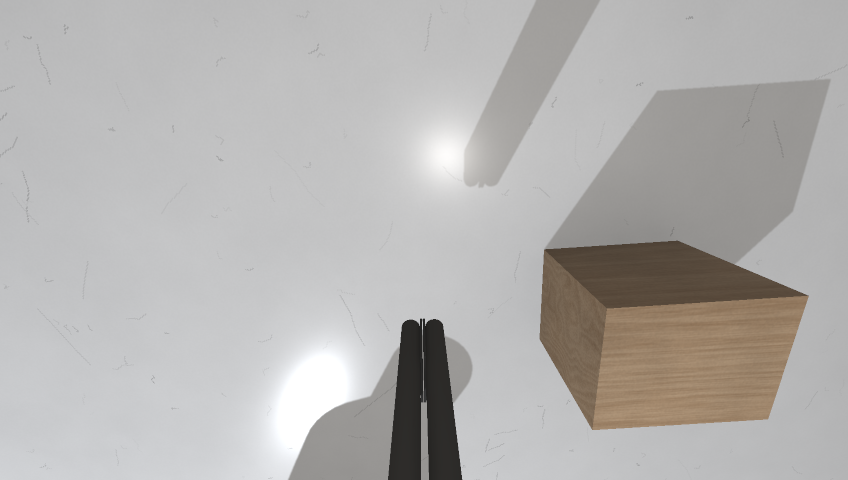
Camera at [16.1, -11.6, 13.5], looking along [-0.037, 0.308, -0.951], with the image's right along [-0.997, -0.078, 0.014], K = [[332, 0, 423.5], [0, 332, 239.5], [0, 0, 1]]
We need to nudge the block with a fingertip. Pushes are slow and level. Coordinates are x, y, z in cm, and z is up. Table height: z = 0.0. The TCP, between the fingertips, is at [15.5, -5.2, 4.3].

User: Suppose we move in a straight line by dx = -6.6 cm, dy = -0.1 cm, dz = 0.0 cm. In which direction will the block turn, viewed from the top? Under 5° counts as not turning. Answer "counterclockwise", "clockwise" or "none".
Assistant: none
